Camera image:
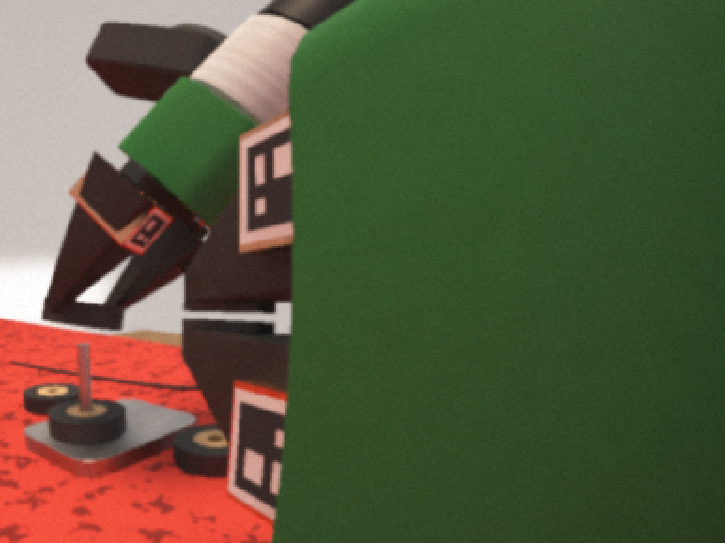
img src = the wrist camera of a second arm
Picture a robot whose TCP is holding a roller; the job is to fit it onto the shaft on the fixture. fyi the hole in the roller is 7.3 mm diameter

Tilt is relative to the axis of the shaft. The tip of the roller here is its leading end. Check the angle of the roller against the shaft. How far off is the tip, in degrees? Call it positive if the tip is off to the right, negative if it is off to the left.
-9°
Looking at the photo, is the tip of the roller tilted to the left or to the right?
To the left.
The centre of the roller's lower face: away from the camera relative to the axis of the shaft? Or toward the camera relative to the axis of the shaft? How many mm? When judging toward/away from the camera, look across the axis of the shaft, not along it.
Unclear from this view: probably between 12 mm toward and 8 mm away. I'd look again from closer, or from another side.
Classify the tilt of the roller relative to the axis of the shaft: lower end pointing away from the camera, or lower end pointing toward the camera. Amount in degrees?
Toward, 6°
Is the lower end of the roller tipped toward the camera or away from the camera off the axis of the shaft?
Toward
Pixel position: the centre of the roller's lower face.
(81, 325)
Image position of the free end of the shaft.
(83, 344)
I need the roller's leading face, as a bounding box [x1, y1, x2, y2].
[40, 320, 122, 331]
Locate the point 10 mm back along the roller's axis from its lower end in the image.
(84, 302)
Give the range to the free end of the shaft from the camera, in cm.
19.9 cm
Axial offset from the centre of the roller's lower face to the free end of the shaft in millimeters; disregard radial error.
9 mm
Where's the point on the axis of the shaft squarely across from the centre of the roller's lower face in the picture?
(82, 324)
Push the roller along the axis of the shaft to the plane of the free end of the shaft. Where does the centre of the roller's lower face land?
(82, 345)
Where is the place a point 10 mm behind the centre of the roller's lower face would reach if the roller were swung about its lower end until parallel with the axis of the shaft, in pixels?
(80, 302)
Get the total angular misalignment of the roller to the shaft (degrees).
11°
